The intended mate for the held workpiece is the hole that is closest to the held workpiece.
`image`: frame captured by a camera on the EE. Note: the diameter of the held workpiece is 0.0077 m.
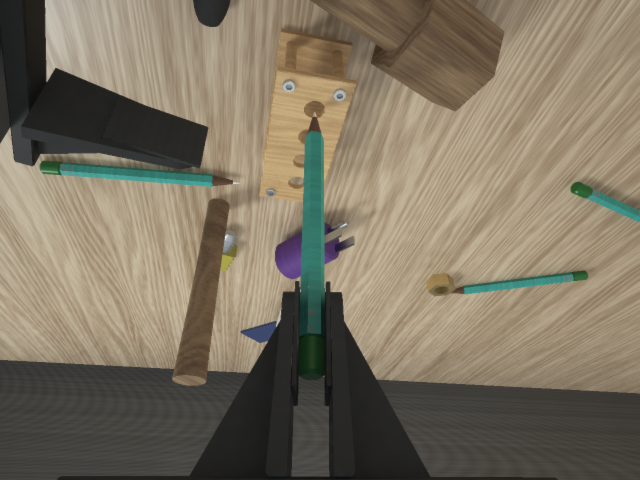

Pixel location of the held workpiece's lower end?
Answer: (314, 112)

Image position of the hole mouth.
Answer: (314, 109)

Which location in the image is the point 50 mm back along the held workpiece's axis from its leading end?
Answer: (313, 202)

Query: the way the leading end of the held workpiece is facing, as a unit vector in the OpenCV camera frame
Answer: [0.00, -0.81, 0.58]

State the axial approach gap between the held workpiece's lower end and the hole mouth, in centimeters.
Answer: 0.2 cm

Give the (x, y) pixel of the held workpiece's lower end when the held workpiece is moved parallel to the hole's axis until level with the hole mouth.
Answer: (314, 110)

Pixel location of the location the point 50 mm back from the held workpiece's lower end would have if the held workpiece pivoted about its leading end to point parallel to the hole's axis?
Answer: (314, 202)

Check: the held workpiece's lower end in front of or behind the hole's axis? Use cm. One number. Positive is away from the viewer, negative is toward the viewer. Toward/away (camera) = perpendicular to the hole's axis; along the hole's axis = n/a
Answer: 0.0

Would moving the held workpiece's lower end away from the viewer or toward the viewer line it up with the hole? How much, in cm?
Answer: 0.0 cm
